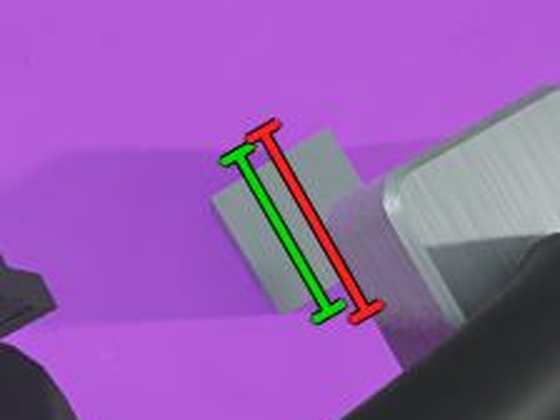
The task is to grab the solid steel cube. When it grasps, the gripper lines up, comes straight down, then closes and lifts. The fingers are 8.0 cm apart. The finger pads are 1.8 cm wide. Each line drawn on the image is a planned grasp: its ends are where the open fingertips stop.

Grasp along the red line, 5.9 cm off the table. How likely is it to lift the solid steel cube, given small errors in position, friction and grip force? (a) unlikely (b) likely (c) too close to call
a
